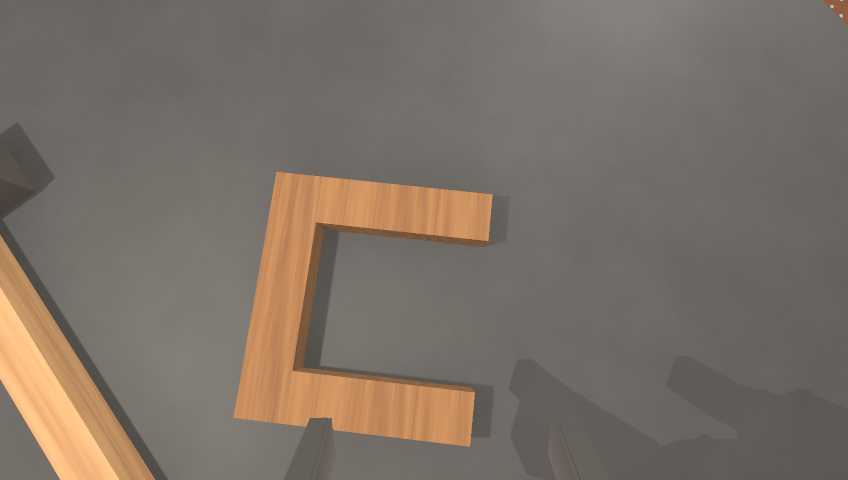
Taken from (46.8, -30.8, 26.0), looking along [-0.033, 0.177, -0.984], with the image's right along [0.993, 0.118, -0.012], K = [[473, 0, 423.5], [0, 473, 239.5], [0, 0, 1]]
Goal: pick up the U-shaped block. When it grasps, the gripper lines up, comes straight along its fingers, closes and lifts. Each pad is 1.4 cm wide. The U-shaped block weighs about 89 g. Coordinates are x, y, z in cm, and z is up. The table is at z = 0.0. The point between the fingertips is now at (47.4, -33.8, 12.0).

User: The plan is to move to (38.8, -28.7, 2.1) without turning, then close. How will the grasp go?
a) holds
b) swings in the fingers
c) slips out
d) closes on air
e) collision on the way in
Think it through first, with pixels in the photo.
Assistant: Open fingertips: (219, 266) and (337, 263)
Their height above the table: 2.1 cm
Way in: clear.
The fingers overlap it by 0.2 cm from their tips.
Width at the pads: 2.4 cm
Once gripped, the pads press on it about 10° from head-on.
Weight: about 89 g
Center of mass: (349, 300)
The pads can hold that.
Answer: a
